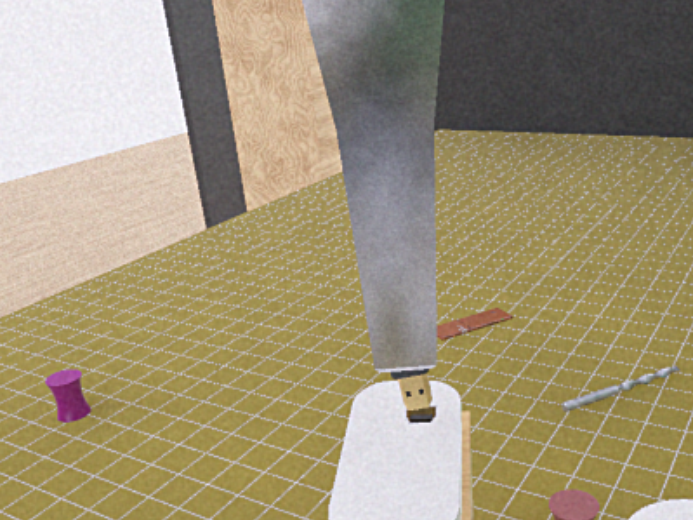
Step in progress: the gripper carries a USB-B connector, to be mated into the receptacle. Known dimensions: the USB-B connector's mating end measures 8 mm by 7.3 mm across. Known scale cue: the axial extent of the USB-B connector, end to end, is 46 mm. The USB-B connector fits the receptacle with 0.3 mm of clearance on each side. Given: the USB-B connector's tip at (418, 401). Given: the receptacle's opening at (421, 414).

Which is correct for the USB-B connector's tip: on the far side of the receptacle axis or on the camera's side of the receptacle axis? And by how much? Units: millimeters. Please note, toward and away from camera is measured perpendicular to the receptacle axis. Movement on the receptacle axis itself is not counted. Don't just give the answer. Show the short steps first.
Tip at (418, 401), receptacle at (421, 414)
Gap along the axis ≈ 8.8 mm
Pushed straight in, it lands at (420, 427)
Its miss has a component of 12.6 px towards the camera
Scale that way ≈ 2.1 px/mm
Offset = 12.6 / 2.1 = 6.0 mm
=> 6.0 mm to the camera's side

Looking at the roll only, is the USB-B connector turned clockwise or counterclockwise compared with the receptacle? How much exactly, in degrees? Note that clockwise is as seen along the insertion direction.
6 deg counterclockwise

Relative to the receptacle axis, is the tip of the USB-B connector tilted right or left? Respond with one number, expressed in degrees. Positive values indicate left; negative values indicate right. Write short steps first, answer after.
Tip at (418, 401)
10 mm back along its center line: (411, 372)
If it were straight, that would be at (415, 371)
The difference has a component of 4.7 px left
At about 3.71 px/mm, that's 4.7 / 3.71 = 1.3 mm
Its rear end leans asin(1.3 / 10) = 7° that way, so its tip points right
=> -7

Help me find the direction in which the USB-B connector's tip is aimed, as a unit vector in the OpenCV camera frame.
[0.20, 0.84, 0.51]

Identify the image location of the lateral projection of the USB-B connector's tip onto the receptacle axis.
(419, 389)
